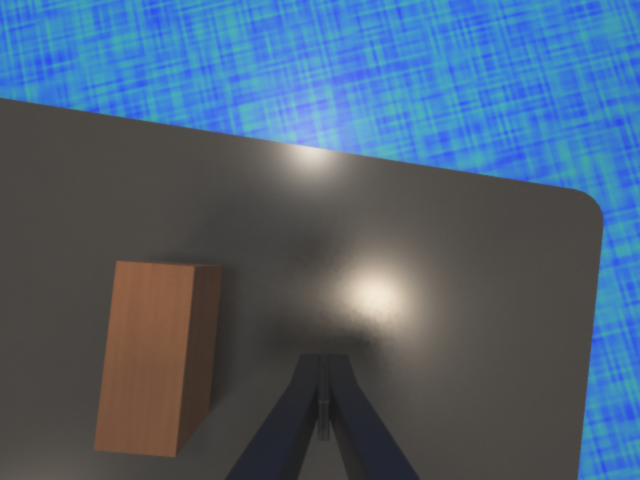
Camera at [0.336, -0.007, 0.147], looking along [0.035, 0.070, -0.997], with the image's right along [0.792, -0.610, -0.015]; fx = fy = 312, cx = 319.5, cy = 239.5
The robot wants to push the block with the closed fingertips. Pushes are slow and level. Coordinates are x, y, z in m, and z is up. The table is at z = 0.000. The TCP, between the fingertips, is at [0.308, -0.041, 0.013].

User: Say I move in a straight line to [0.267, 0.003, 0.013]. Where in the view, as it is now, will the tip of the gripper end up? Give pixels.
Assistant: [183, 343]

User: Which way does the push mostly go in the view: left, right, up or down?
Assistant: left

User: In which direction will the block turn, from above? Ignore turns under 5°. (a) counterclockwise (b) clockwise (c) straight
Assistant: c

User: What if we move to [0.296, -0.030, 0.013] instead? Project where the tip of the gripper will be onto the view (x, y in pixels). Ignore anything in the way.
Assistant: [284, 364]

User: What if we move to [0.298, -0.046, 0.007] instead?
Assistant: [311, 388]

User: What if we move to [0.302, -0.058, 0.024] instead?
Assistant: [337, 426]

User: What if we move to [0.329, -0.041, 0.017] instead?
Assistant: [364, 341]

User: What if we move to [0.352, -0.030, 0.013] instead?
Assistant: [388, 282]
